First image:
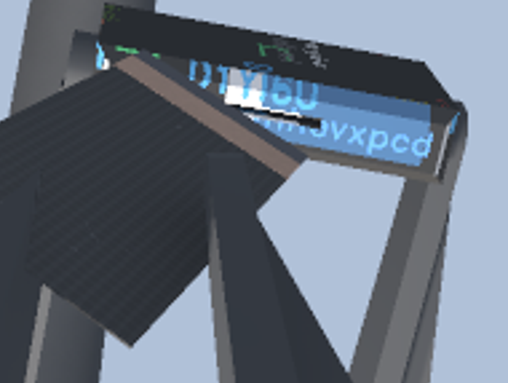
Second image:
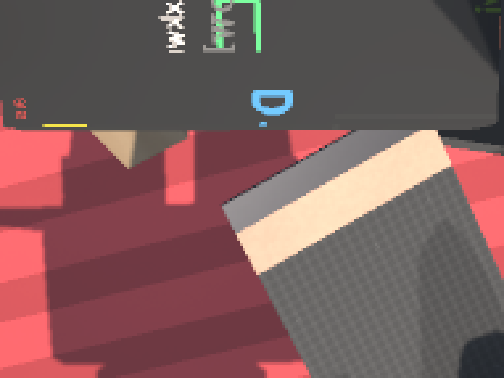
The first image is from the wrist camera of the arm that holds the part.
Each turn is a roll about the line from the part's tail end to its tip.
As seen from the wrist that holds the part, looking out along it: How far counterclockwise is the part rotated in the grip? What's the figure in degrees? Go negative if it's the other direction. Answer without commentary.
-28.6

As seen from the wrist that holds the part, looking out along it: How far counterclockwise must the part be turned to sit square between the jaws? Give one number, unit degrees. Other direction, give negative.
28.6

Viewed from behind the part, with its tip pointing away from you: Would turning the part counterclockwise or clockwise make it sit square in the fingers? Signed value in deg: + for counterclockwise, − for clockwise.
28.6

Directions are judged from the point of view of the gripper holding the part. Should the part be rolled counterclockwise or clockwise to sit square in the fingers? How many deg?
28.6° counterclockwise

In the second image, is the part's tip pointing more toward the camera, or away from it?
Toward
